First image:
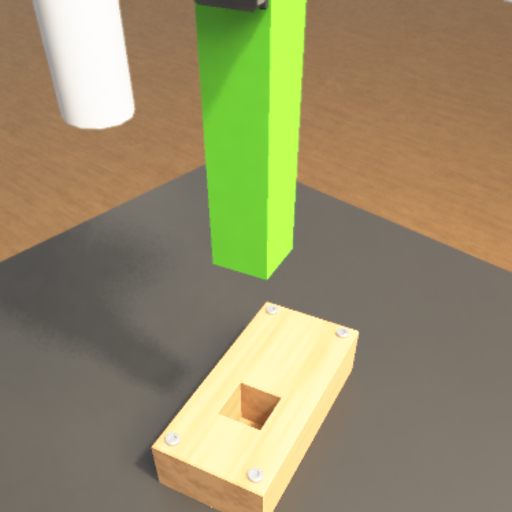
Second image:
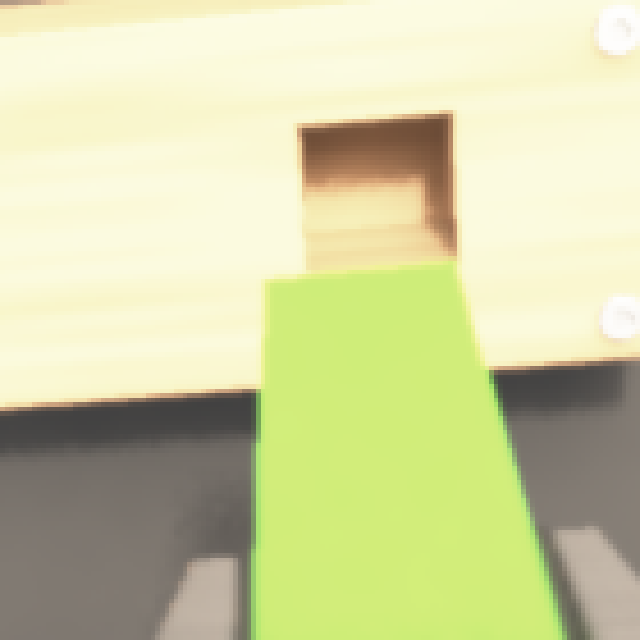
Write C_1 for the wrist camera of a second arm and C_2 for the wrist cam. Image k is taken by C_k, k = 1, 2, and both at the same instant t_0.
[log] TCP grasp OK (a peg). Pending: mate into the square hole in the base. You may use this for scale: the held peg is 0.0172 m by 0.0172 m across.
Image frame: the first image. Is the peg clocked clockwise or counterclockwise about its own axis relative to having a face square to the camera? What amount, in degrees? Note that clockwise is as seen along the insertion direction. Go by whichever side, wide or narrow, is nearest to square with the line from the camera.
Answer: 27° clockwise
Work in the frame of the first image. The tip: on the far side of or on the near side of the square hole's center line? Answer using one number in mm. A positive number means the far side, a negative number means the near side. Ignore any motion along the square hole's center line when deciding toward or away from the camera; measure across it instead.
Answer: 3.4
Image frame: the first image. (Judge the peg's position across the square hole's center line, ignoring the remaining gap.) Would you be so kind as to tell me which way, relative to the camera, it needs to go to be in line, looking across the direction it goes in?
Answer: Toward the camera
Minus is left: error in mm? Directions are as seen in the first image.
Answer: 1.6 mm
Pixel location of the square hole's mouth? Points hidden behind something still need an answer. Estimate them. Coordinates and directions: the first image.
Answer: [249, 404]
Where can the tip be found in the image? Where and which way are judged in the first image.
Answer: [253, 256]
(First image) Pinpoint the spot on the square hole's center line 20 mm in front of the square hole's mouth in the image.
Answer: [249, 366]
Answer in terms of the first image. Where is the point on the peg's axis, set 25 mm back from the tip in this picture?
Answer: [252, 173]
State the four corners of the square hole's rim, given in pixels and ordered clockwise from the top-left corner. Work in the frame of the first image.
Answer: [240, 381], [281, 397], [260, 429], [217, 412]
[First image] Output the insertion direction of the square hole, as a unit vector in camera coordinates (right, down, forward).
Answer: [0.00, 0.67, 0.74]
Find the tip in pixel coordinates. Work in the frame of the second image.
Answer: [365, 362]
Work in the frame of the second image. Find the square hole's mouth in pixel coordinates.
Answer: [378, 197]
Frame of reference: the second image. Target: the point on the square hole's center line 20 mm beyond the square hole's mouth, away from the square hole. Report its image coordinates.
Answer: [386, 240]
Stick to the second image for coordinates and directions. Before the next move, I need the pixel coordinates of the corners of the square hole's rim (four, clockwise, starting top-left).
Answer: [297, 128], [451, 113], [458, 265], [307, 277]
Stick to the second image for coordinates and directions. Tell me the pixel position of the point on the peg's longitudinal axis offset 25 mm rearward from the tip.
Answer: [376, 454]
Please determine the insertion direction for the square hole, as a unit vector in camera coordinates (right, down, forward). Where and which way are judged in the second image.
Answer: [0.07, -0.43, 0.90]
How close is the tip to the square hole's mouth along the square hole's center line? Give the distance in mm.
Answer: 62.7 mm
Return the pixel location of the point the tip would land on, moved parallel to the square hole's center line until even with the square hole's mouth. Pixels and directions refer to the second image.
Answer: [346, 201]
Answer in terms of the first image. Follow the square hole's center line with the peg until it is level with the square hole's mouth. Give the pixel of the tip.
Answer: [254, 397]
